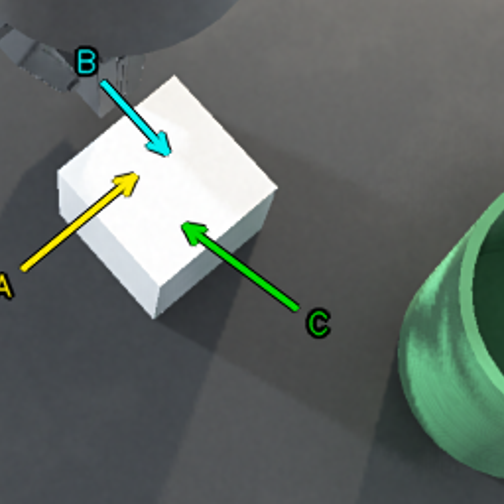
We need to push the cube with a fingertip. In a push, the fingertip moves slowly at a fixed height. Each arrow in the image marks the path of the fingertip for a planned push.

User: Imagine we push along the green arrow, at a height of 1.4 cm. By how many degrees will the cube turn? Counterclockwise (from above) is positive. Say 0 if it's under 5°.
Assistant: 0
